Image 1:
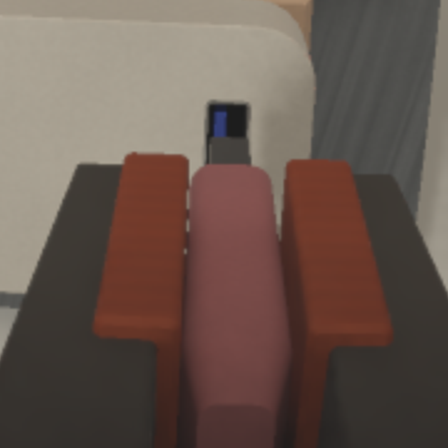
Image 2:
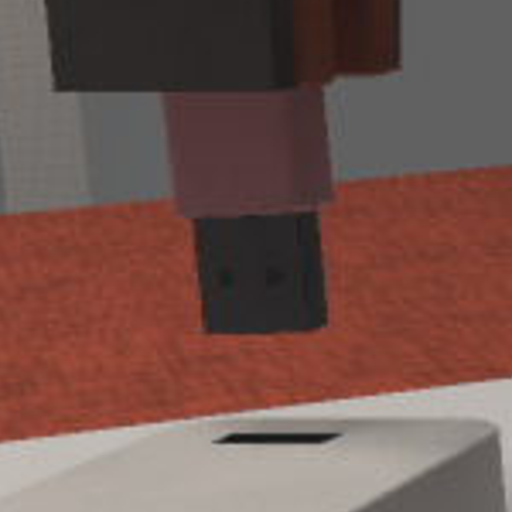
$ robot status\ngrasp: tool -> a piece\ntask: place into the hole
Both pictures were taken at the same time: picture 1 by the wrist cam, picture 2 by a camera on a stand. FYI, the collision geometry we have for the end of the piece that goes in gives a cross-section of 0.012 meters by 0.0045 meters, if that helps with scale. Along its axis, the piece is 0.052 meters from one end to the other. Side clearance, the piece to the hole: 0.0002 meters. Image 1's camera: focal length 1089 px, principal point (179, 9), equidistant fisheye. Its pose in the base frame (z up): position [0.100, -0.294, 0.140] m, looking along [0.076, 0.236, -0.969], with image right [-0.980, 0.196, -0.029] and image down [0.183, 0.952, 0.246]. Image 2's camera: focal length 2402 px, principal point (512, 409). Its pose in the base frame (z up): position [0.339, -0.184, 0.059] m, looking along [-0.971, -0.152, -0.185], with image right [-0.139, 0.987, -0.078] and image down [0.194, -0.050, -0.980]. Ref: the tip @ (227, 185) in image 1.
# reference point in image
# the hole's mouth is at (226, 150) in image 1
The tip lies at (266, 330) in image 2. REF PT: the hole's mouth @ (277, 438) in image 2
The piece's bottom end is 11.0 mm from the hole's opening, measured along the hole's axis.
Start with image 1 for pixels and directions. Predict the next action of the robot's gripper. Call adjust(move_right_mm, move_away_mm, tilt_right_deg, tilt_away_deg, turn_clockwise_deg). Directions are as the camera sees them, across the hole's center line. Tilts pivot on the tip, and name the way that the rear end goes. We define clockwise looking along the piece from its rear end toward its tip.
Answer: adjust(0.0, 0.0, 0, 0, 0)
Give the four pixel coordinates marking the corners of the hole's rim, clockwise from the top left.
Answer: (208, 102), (248, 104), (243, 196), (204, 194)
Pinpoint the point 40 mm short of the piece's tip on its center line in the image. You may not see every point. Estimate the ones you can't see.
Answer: (231, 375)
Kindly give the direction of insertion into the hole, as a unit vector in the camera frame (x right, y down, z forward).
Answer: [0.03, -0.25, 0.97]
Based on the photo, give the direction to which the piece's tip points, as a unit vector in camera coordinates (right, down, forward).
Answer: [0.03, -0.24, 0.97]
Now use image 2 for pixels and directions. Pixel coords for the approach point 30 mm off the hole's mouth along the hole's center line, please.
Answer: (248, 140)
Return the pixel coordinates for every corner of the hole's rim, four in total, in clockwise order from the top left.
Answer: (211, 443), (234, 433), (343, 433), (322, 443)
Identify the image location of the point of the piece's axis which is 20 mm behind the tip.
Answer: (246, 130)
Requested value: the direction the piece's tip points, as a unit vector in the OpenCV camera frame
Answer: [0.08, 0.98, 0.19]
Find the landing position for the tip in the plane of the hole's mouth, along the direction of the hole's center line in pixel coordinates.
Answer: (277, 438)
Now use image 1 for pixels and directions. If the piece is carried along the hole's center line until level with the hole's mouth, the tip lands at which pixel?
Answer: (226, 150)
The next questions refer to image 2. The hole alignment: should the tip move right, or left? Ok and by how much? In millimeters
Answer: 0.0 mm
